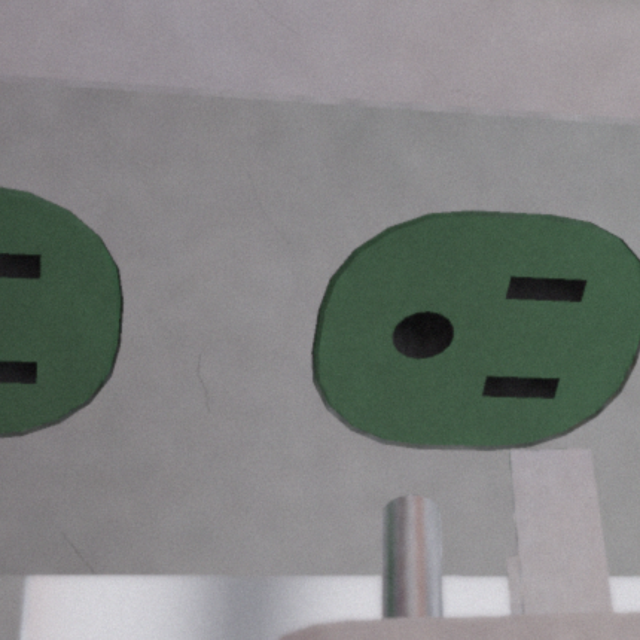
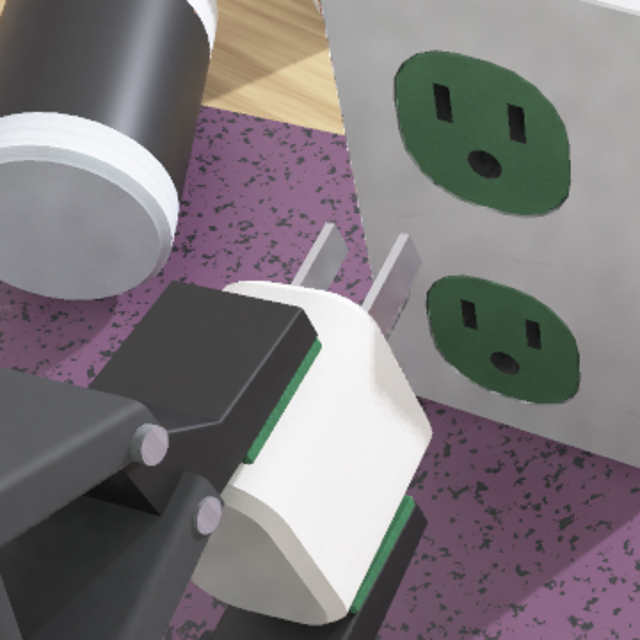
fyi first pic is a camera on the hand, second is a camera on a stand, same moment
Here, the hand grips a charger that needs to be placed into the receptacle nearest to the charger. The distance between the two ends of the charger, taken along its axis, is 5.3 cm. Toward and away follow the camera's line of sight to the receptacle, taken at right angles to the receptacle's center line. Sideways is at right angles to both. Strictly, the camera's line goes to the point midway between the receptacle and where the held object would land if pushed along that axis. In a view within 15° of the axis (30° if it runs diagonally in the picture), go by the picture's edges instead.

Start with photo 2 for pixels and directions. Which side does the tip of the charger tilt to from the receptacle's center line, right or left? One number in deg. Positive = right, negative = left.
-5
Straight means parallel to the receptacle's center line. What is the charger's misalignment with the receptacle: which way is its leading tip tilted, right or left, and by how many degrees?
Left, 5 degrees
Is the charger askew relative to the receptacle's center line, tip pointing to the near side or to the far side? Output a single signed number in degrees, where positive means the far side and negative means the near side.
-4
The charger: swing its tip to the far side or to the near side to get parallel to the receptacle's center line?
Far side
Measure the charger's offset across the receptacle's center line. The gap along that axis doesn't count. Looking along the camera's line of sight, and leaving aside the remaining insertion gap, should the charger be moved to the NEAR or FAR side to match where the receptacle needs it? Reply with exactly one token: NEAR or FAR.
NEAR
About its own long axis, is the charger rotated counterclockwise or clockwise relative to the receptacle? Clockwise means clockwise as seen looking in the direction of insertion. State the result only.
Counterclockwise
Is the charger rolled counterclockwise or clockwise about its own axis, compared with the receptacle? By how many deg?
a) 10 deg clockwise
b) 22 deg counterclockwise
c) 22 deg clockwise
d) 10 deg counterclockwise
d
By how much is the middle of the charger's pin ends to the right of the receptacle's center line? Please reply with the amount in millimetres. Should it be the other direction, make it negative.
-2
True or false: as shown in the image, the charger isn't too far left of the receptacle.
False
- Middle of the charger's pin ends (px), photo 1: [483, 508]
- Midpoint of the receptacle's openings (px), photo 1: [482, 337]
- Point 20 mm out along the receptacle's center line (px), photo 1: [518, 492]
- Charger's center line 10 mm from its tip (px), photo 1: [490, 612]
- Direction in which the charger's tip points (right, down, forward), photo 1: [-0.03, -0.57, 0.82]
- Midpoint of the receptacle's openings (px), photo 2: [482, 137]
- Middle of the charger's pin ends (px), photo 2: [386, 262]
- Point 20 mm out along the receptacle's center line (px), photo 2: [425, 222]
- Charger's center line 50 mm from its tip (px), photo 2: [237, 540]
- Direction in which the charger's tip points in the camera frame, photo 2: [0.32, -0.79, 0.52]
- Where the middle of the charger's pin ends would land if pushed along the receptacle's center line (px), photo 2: [460, 153]
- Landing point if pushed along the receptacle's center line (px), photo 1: [440, 301]
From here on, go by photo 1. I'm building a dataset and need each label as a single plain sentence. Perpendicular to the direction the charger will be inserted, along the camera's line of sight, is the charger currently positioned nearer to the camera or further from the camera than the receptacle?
It is positioned nearer to the camera.
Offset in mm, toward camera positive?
6 mm
